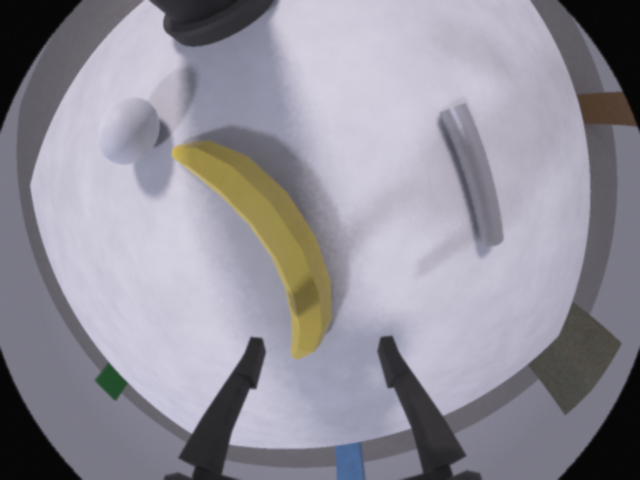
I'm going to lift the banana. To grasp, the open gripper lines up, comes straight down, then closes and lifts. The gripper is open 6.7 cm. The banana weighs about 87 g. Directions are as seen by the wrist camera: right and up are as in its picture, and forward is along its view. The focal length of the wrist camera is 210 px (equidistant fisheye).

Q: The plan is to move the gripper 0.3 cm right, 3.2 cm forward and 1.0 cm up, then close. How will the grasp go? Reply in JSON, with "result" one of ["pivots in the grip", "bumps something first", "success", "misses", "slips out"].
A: {"result": "success"}
